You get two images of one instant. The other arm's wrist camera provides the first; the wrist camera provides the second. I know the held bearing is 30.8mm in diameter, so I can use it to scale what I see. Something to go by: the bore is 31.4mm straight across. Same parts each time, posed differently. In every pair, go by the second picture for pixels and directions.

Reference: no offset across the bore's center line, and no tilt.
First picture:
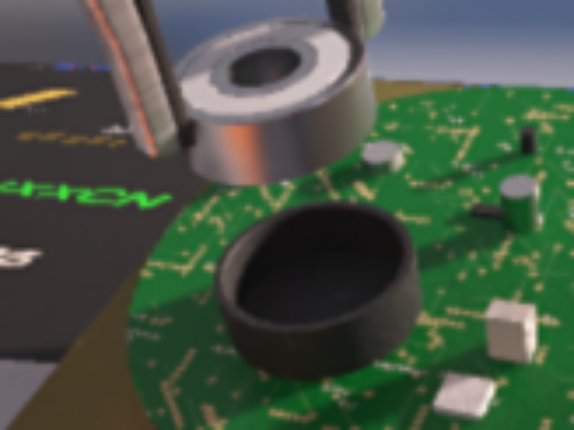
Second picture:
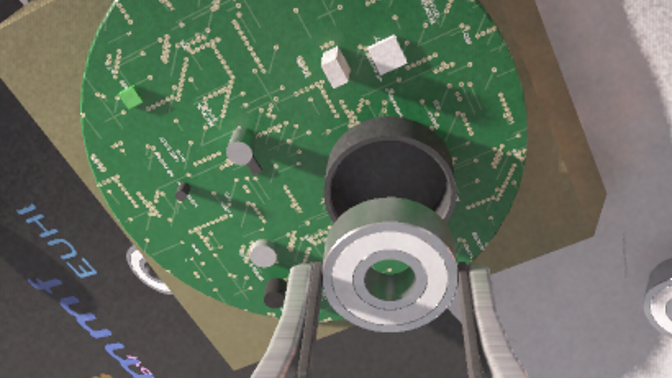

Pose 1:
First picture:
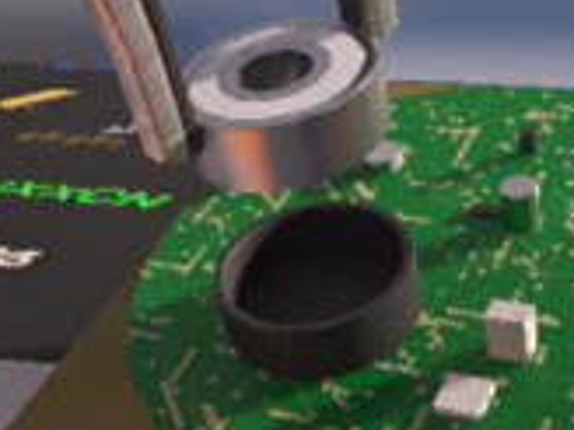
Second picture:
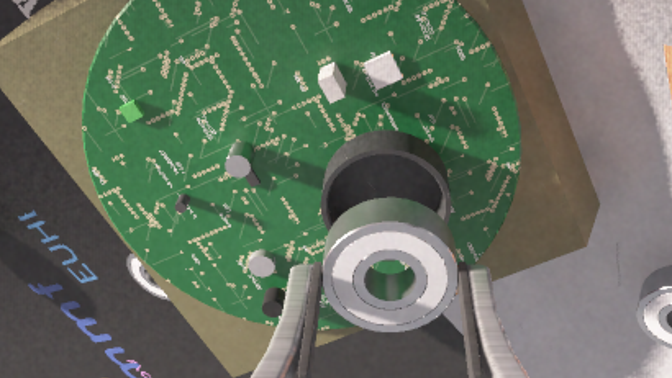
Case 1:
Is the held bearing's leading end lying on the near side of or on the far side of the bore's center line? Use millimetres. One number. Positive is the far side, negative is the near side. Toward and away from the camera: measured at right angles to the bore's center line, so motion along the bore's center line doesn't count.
-4.6
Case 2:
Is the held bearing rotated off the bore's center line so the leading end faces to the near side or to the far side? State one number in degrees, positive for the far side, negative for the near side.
0
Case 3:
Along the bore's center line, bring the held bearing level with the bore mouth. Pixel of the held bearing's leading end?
[390, 193]

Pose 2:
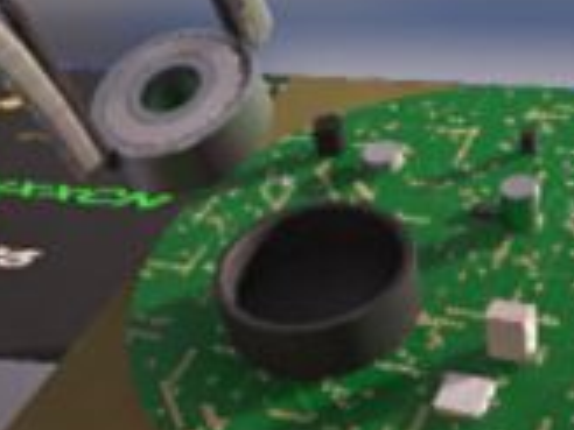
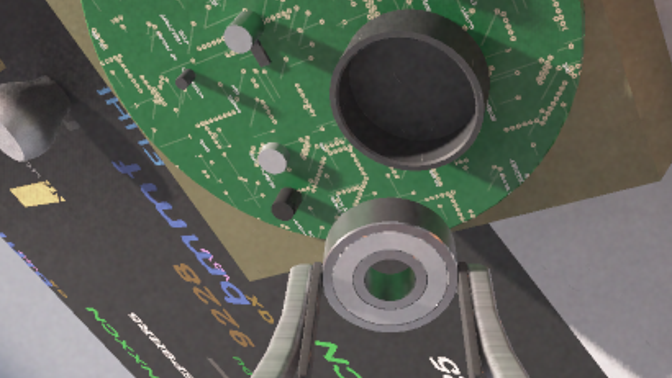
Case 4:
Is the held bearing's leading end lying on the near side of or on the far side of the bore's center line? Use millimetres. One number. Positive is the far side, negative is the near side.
30.5
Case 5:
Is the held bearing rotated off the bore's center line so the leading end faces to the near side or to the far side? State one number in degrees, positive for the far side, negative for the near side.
9
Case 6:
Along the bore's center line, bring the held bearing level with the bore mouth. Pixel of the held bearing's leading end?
[402, 216]

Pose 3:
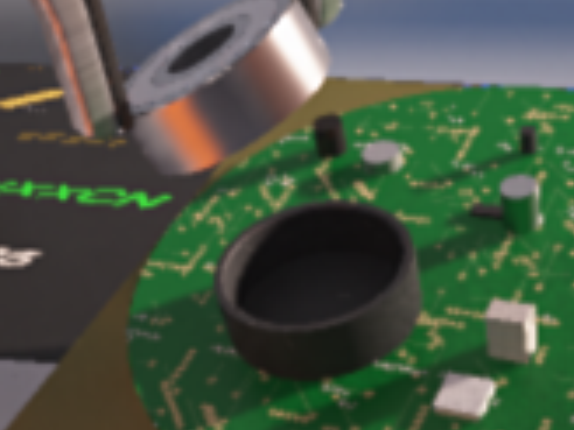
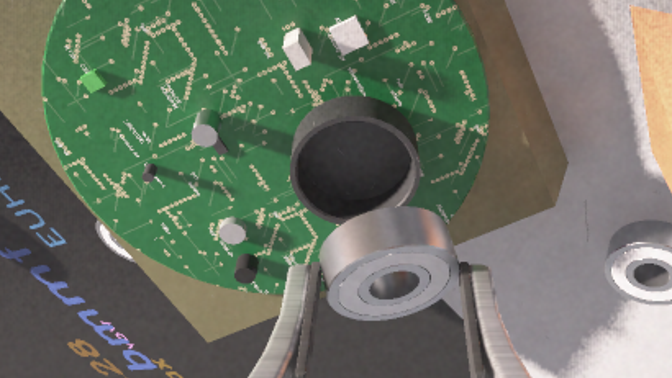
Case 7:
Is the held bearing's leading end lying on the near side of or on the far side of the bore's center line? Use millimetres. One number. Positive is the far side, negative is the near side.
-1.4
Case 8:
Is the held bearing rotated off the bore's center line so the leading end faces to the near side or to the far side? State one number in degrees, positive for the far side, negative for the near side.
-18
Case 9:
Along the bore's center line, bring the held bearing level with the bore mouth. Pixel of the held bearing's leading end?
[379, 169]

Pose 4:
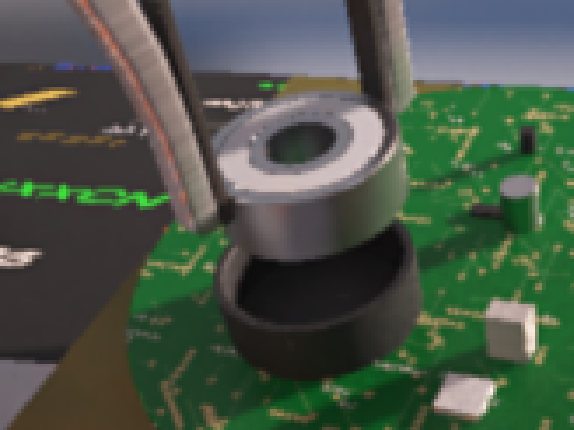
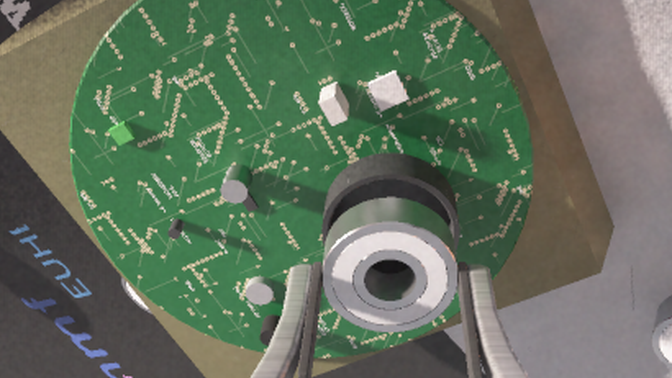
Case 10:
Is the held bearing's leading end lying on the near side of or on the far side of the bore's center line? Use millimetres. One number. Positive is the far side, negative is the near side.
-4.7
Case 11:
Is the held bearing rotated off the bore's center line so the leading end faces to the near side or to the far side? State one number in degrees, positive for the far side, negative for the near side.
0
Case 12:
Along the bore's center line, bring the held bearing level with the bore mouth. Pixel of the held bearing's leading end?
[390, 219]
